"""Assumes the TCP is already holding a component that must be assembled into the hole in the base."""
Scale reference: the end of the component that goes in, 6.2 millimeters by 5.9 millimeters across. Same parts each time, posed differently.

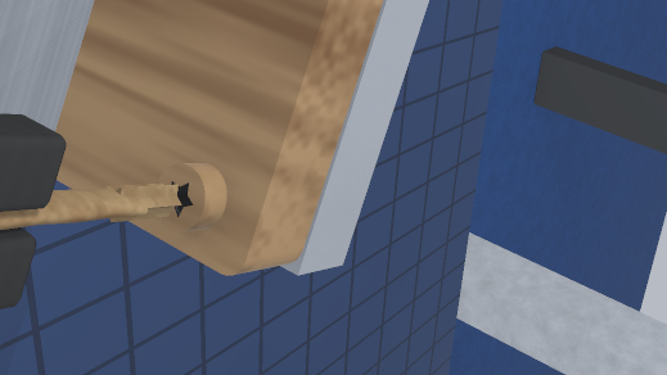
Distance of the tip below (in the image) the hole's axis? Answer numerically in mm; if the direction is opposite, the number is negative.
0
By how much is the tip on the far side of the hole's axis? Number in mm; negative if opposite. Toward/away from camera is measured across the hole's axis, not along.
0
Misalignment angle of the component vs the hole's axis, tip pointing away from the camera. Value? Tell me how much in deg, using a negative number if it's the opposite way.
0.0
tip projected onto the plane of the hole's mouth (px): [179, 197]

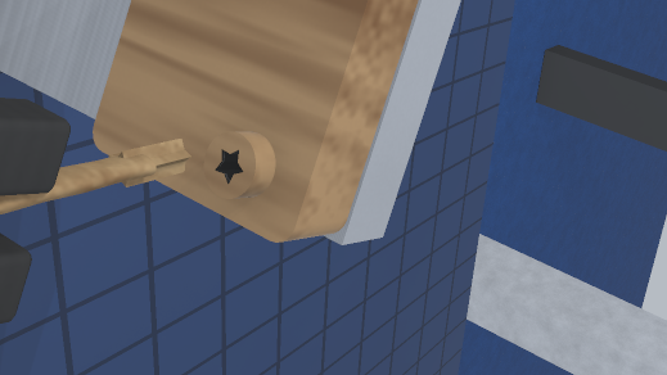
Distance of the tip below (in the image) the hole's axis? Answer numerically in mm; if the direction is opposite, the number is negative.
-2
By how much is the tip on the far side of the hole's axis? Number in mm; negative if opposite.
+5
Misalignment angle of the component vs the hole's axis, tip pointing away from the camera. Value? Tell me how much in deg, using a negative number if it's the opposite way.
-4.4
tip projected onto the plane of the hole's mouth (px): [209, 154]

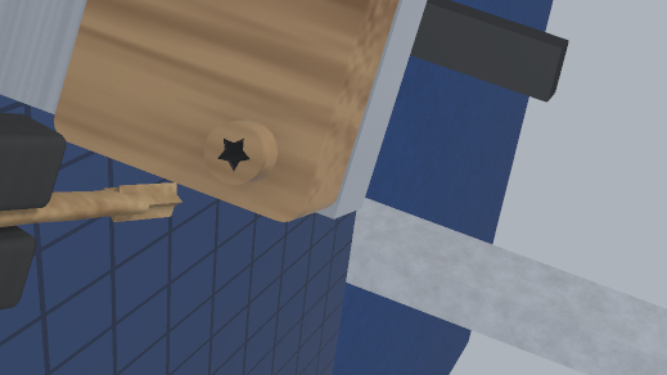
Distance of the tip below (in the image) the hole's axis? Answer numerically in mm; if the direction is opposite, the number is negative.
+6
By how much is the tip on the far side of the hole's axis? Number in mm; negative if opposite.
+6
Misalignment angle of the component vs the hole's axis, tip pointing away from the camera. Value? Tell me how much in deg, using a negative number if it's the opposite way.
-11.7
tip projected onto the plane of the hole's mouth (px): [212, 188]

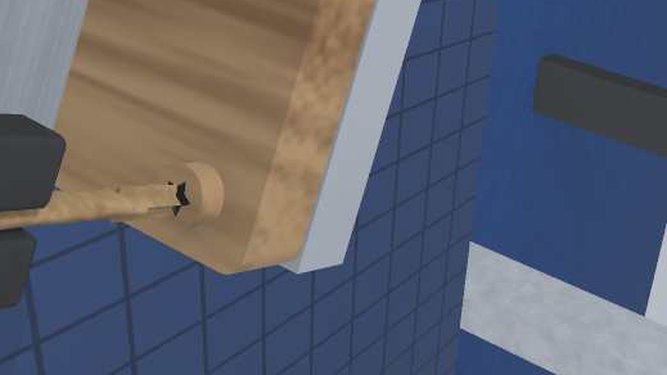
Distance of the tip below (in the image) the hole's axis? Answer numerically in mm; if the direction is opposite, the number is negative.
0
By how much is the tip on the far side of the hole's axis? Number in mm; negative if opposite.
0
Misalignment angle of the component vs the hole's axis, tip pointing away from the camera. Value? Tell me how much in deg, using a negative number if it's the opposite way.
+0.6
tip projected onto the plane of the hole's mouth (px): [176, 198]

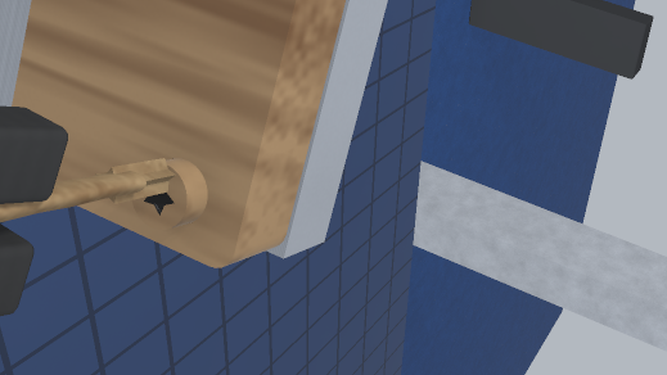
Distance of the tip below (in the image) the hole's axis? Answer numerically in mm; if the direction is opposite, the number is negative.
-4
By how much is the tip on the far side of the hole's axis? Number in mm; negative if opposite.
-2
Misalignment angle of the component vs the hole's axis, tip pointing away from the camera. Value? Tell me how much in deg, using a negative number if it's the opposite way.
-0.1
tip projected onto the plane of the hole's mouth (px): [163, 174]

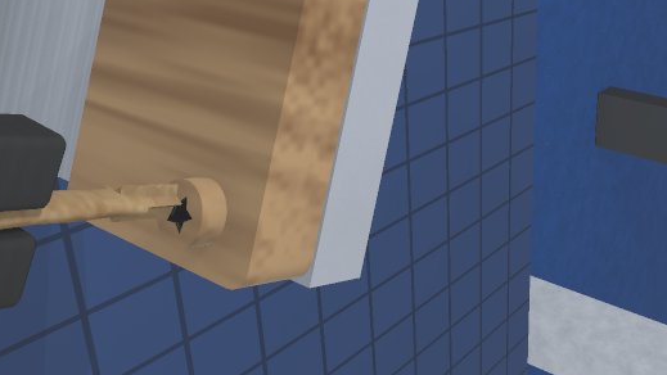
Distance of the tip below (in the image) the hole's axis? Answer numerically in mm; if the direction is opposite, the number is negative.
-3
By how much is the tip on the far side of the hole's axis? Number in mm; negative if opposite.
+2
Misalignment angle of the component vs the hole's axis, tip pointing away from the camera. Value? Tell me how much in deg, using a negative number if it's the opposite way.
+5.5
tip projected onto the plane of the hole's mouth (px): [172, 198]

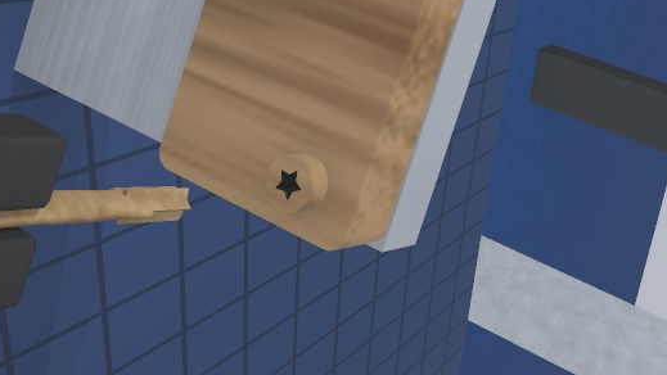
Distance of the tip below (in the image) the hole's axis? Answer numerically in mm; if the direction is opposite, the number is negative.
+2
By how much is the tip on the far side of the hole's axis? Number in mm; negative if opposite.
0
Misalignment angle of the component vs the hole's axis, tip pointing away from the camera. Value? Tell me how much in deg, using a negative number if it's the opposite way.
-7.1
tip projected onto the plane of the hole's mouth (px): [287, 192]

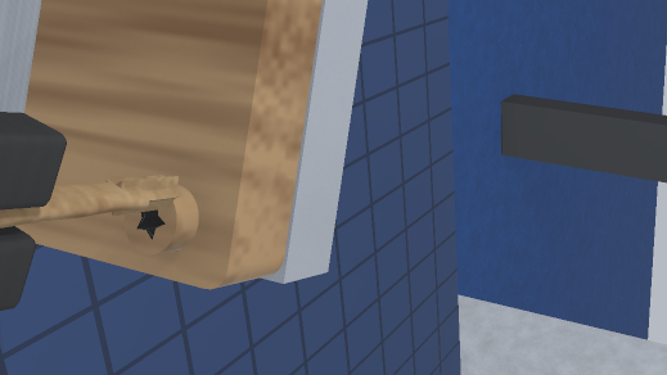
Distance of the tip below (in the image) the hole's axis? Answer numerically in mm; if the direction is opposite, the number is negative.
-5
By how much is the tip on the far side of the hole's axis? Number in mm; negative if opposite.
-5
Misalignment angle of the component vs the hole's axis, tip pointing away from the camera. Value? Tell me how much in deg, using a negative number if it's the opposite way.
-2.4
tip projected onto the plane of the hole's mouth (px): [172, 189]
